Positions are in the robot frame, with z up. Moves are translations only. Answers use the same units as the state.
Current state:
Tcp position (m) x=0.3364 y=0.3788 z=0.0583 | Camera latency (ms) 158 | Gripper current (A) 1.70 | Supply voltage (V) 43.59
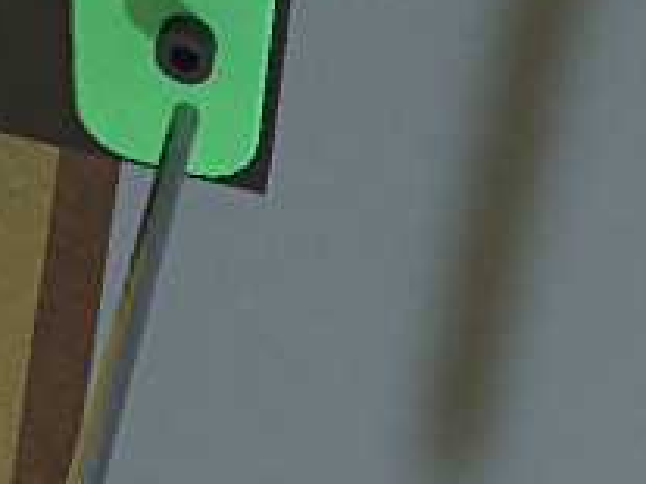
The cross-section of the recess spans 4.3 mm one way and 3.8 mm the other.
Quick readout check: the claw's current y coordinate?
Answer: 0.3788 m

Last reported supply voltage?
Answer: 43.59 V

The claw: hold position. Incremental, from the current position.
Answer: x=0.0000 y=0.0000 z=0.0000
